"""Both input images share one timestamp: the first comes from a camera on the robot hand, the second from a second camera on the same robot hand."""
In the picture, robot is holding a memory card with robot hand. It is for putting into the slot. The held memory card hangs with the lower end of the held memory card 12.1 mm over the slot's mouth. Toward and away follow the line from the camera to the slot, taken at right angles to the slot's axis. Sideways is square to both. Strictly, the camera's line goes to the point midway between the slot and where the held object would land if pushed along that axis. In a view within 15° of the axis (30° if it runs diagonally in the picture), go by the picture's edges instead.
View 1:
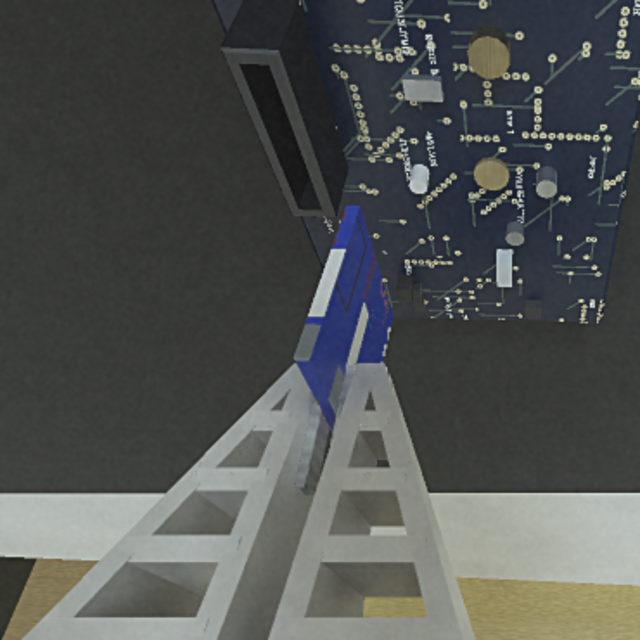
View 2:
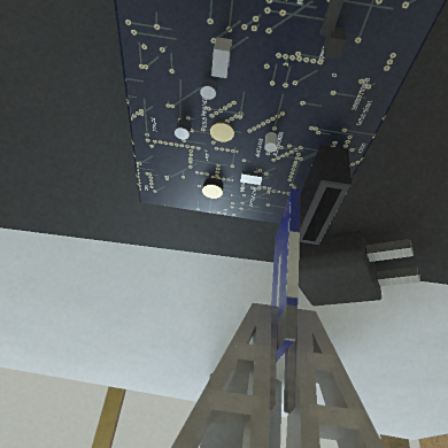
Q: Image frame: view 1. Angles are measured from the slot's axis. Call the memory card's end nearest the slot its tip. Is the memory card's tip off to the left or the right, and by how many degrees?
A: The right, 3°

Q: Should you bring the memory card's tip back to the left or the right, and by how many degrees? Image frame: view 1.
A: The left, 3°

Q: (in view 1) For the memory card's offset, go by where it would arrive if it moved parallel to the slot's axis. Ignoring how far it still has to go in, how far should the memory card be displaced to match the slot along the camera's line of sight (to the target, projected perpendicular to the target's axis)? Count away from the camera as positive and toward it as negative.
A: -7 mm

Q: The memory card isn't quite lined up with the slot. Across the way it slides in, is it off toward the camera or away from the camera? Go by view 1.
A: away

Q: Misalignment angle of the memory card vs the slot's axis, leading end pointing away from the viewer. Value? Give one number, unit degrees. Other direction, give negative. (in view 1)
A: 6

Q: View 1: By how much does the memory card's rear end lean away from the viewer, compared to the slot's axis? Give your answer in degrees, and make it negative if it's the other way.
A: -6

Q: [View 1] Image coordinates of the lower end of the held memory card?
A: (372, 265)

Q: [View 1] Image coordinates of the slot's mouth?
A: (285, 145)

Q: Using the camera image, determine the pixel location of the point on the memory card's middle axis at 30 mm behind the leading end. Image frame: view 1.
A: (333, 404)

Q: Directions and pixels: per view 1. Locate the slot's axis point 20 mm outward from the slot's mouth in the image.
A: (254, 235)

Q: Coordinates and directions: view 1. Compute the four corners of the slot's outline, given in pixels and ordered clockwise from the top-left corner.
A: (238, 63), (269, 64), (322, 210), (298, 209)

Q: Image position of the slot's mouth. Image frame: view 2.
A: (320, 216)

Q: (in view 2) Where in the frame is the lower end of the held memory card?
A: (286, 215)

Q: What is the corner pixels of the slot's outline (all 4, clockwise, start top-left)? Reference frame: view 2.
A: (326, 186), (342, 189), (315, 241), (301, 239)

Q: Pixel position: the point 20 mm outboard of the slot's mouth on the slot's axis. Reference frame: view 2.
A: (322, 278)

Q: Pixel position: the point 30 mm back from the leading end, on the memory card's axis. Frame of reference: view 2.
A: (280, 342)

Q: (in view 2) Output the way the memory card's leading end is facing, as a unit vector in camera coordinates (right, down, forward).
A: [0.11, -0.85, 0.51]

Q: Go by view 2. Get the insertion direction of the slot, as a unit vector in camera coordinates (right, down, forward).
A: [0.11, -0.79, 0.61]

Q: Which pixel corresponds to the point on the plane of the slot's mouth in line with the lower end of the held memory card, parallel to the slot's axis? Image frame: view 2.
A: (287, 178)

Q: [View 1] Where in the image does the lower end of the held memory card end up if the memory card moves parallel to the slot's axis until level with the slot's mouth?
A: (382, 216)
